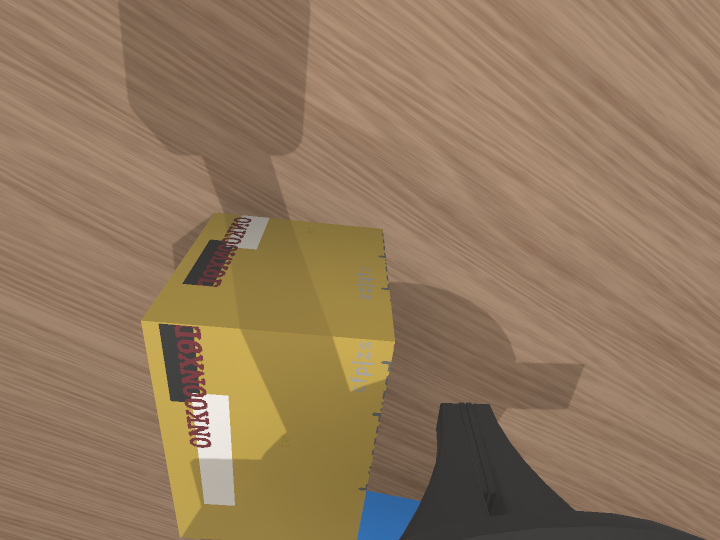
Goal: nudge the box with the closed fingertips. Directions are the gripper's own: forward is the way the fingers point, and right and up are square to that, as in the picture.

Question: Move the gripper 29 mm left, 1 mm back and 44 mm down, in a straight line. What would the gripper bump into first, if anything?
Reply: The box

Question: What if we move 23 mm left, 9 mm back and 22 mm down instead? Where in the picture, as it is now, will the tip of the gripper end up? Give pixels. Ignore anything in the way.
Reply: [375, 493]

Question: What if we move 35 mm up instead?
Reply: [484, 310]

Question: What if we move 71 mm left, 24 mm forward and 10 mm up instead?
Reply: [219, 324]
